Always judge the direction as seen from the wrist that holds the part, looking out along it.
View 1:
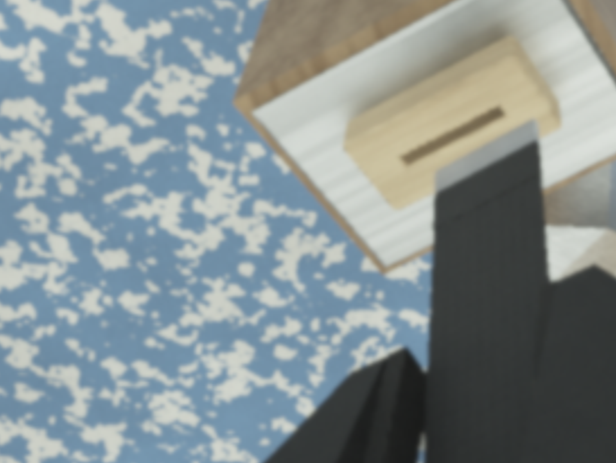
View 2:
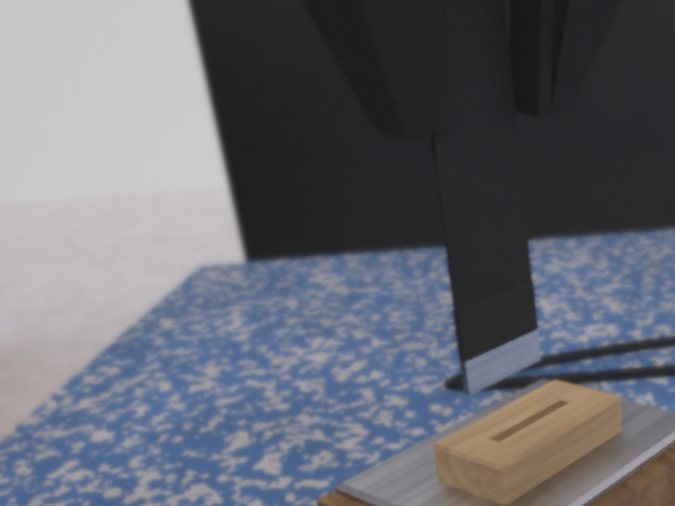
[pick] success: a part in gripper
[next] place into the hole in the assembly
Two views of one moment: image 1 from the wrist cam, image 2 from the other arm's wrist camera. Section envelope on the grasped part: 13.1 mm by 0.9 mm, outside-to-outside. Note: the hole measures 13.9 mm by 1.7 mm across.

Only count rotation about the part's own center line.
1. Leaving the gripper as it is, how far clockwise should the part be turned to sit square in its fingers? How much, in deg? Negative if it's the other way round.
4
